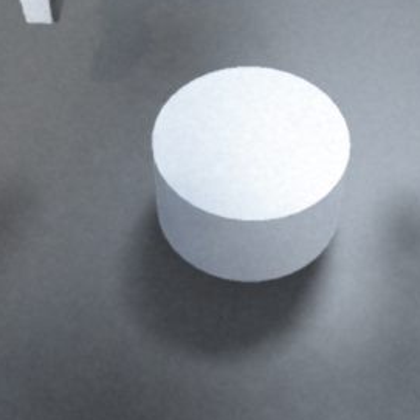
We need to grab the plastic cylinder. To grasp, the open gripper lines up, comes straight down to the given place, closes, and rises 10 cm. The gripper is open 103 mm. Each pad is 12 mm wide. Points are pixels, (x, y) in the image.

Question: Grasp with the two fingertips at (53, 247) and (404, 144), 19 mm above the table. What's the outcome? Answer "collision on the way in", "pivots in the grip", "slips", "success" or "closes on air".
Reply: success
